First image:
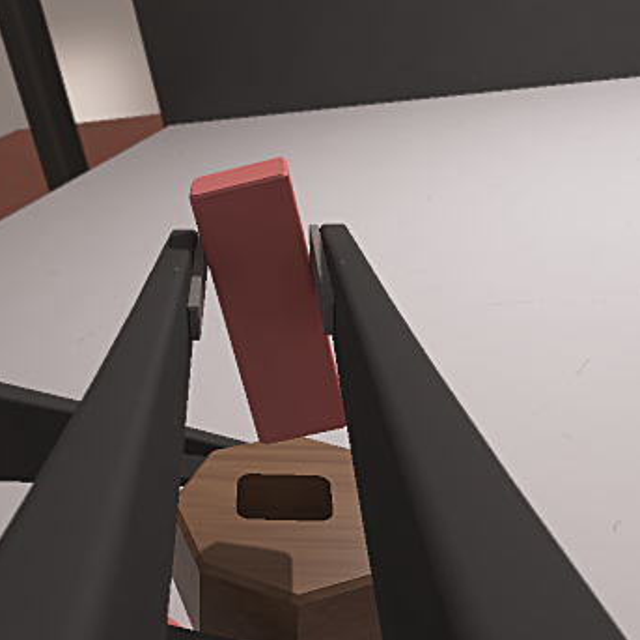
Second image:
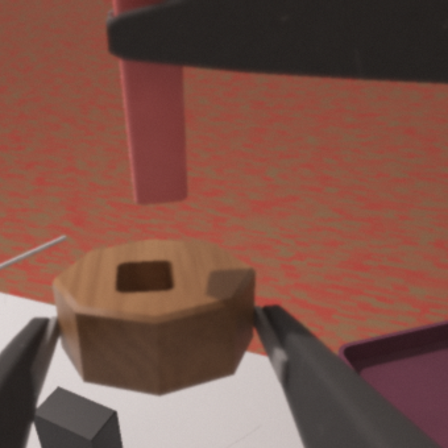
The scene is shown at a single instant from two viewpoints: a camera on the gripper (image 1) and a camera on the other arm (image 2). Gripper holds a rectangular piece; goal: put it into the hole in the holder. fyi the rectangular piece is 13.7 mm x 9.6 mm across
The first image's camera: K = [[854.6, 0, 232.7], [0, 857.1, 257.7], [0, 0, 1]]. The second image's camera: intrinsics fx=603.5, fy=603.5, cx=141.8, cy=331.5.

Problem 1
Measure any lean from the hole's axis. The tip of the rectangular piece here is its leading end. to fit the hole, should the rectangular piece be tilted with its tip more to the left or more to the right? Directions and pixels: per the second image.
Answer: left

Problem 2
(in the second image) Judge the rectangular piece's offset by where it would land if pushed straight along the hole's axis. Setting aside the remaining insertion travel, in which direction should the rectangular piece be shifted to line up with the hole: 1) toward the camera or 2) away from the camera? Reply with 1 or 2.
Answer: 1

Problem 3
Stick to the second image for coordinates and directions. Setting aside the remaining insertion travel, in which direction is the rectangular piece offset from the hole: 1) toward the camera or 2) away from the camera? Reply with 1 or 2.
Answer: 2

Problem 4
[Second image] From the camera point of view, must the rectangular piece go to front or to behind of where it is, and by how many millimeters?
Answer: To front, 2.3 mm

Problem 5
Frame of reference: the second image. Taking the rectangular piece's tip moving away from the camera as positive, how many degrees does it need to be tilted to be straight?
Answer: -15°

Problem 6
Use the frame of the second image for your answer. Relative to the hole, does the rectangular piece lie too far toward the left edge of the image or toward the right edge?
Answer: It lies too far toward the right edge.

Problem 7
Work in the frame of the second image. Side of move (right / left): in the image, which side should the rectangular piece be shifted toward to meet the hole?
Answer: Left
